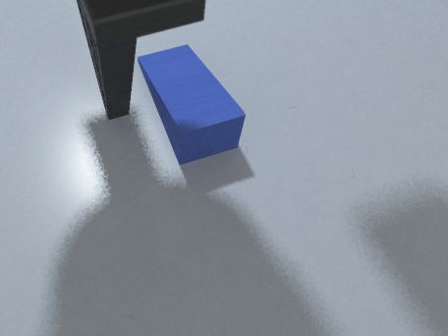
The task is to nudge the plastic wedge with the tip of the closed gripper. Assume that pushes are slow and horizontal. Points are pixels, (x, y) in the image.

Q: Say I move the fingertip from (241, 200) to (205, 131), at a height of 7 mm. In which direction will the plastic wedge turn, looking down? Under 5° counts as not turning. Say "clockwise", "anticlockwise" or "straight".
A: straight

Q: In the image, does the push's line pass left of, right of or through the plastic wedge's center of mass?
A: Through it

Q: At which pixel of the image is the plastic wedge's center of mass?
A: (190, 103)

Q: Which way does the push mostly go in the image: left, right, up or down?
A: up
